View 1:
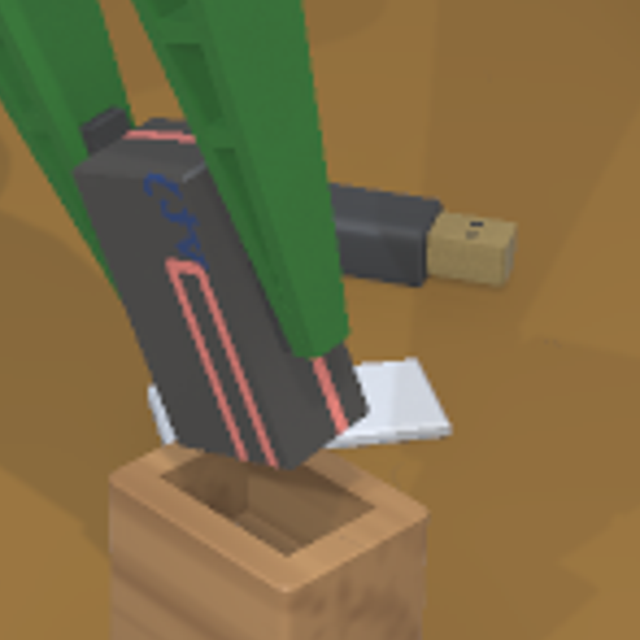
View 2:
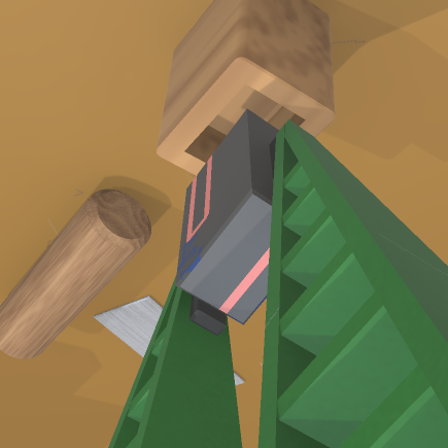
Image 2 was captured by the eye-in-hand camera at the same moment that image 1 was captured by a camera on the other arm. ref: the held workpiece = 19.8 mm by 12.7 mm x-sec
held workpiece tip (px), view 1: (274, 432)
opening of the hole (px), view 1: (266, 491)
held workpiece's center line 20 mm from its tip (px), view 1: (215, 277)
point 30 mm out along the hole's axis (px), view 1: (270, 263)
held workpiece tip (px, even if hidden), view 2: (243, 166)
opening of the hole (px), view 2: (243, 135)
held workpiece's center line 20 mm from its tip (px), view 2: (245, 212)
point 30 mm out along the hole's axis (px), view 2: (236, 252)
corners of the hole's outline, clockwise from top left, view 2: (245, 83), (305, 119), (242, 182), (184, 151)
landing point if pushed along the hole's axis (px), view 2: (245, 138)
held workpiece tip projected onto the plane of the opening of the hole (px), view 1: (272, 490)

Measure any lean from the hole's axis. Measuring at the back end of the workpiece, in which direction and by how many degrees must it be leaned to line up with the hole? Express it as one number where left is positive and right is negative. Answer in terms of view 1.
-19.5°

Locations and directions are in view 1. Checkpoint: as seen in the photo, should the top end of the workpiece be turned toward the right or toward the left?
right

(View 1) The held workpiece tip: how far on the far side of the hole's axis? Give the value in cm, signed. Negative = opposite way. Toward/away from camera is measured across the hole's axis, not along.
0.02

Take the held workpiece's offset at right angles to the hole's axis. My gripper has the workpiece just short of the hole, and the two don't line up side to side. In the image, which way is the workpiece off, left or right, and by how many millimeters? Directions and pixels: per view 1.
Right, 0.7 mm

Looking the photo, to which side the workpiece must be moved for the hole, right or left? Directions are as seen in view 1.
Left

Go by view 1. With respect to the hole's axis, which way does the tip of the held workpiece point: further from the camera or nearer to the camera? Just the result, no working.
nearer
